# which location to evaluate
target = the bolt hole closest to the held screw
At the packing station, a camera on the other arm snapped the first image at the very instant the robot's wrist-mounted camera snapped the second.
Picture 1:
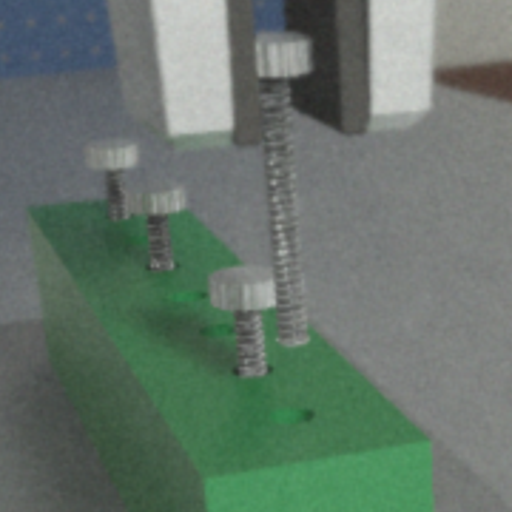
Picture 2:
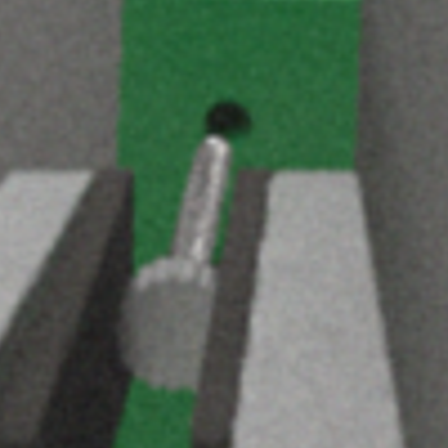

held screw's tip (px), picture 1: [293, 341]
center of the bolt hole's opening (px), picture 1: [292, 415]
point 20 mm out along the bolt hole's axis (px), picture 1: [276, 206]
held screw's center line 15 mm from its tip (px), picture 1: [281, 180]
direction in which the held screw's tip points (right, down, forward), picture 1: [0.02, 0.89, 0.45]
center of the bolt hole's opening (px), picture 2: [227, 124]
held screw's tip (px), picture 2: [213, 155]
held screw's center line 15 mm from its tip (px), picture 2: [193, 241]
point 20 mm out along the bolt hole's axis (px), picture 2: [204, 230]
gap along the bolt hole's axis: 7 mm
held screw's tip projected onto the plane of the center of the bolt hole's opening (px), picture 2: [221, 121]
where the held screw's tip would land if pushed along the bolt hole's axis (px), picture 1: [298, 415]
